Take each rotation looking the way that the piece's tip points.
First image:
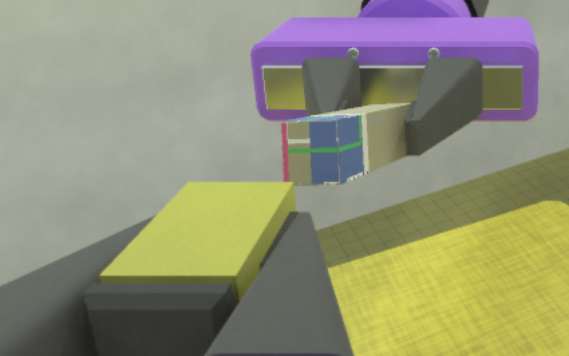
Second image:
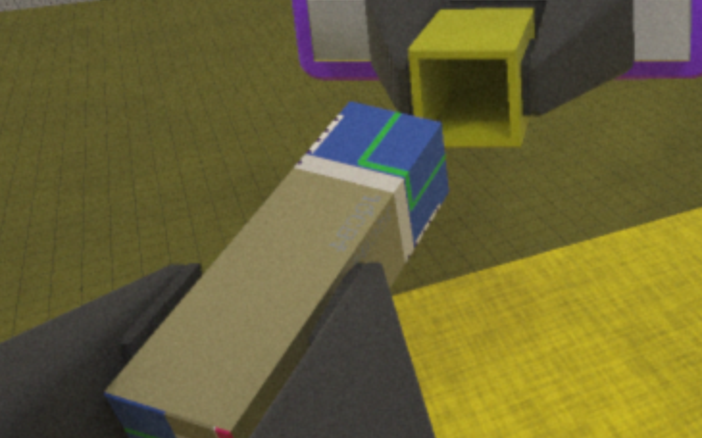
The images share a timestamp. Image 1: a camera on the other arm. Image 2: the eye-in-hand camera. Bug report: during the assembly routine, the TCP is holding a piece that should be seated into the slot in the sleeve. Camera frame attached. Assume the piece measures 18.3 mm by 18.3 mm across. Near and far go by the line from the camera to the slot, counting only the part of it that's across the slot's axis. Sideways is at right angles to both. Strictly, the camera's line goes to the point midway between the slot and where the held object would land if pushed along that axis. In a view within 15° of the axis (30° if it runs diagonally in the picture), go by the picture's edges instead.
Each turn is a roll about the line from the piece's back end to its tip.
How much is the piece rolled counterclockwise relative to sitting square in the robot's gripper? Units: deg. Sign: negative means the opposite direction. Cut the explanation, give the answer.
-3.6
